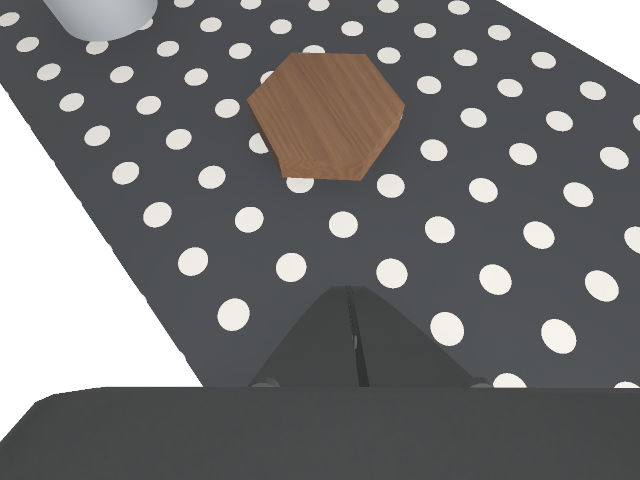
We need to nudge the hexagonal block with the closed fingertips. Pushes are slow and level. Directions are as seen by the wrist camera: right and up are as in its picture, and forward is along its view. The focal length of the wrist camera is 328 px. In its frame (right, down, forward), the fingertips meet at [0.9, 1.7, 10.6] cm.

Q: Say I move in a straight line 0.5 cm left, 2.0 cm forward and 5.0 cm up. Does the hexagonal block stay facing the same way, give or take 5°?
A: Yes

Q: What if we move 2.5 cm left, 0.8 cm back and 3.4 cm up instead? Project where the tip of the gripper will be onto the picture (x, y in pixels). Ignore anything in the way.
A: [267, 181]
